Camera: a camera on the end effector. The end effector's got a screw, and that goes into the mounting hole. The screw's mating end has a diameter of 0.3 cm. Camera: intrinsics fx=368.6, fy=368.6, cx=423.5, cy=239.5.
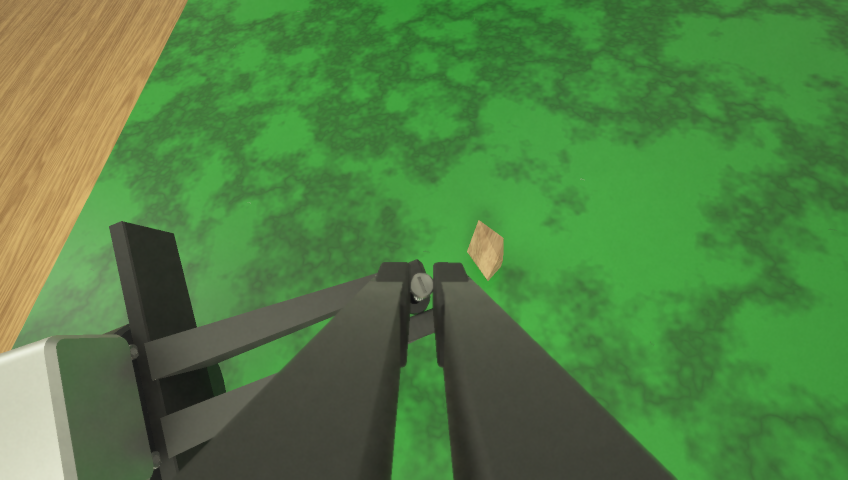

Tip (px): [419, 295]
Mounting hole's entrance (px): [414, 297]
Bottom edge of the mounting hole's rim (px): [414, 304]
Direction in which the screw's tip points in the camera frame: [-0.04, 0.24, 0.97]
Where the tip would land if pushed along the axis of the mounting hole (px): [419, 295]
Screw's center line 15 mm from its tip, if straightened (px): [418, 291]
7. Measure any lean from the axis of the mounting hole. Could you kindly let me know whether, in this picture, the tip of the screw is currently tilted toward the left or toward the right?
The tip is tilted toward the left.
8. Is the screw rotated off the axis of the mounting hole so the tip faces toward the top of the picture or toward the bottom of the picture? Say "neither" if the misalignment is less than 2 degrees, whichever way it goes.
neither
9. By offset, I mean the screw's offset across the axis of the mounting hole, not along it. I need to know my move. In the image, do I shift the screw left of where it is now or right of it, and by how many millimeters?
Left of it, 1.4 mm
